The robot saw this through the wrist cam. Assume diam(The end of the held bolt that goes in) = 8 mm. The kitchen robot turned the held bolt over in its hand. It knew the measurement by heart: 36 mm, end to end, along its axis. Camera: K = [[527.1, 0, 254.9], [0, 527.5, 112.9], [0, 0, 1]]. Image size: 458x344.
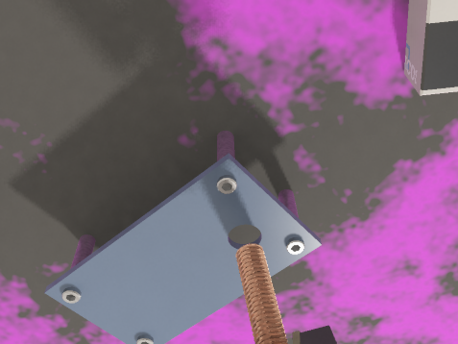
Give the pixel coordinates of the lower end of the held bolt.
(249, 251)
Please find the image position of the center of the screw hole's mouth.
(244, 237)
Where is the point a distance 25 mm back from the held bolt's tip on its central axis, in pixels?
(269, 336)
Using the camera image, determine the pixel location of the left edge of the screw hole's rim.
(227, 238)
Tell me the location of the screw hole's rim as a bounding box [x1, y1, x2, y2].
[227, 224, 261, 249]
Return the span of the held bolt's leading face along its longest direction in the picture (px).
28 px
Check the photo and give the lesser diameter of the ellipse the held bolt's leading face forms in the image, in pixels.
16 px
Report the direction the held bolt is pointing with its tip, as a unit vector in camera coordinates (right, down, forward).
[-0.20, -0.62, 0.76]
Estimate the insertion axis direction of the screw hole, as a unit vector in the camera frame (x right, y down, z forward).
[-0.07, -0.50, 0.86]
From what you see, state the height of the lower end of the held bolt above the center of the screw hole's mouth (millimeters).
2.2 mm
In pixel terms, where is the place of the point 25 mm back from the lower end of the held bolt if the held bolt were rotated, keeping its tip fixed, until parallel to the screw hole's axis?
(255, 328)
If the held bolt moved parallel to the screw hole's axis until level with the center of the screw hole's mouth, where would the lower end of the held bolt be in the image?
(248, 246)
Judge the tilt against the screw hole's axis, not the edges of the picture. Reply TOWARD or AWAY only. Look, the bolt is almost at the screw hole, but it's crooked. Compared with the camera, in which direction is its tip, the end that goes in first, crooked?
TOWARD
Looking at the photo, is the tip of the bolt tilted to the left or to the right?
To the left.
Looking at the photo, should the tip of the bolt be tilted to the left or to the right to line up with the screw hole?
To the right.
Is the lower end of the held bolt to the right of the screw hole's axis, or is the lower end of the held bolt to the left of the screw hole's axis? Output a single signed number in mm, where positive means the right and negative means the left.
0.9
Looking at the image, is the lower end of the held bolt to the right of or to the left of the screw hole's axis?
right
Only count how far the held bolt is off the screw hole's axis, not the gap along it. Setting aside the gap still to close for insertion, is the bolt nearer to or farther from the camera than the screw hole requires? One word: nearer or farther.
farther
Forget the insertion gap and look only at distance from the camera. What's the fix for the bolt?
Move it toward the camera.
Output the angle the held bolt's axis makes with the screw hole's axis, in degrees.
11.8 degrees
